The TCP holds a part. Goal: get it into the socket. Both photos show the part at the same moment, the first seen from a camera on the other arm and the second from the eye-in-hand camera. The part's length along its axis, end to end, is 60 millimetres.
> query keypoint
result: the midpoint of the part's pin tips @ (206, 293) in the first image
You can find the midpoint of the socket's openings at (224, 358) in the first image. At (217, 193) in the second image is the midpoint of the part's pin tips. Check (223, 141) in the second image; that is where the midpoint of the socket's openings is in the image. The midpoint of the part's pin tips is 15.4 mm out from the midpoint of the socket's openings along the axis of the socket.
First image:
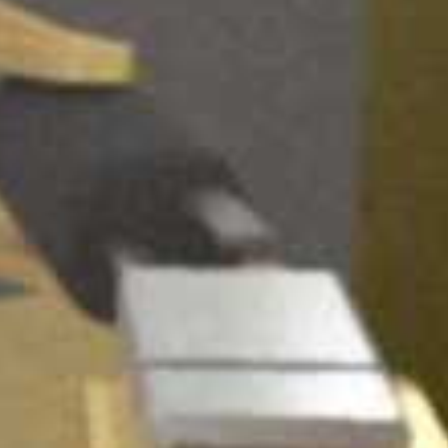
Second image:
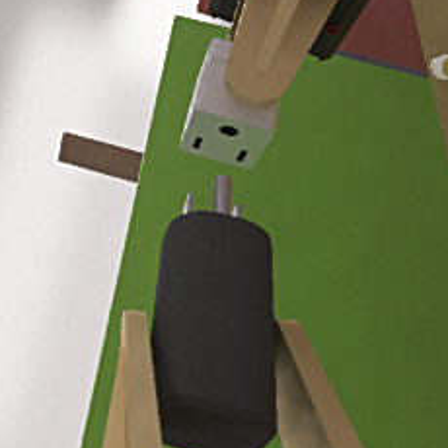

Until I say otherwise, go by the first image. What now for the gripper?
Swing the part's tail end 15.6° right, pivoting on its tip. Move the part 1.6 mm to the near side. Then guide it straight in.
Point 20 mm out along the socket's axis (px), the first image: (194, 263)
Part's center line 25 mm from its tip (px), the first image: (131, 213)
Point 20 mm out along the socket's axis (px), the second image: (209, 206)
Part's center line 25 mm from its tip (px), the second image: (213, 277)
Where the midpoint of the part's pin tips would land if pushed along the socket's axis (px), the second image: (228, 143)
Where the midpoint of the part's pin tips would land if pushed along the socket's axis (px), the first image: (230, 369)
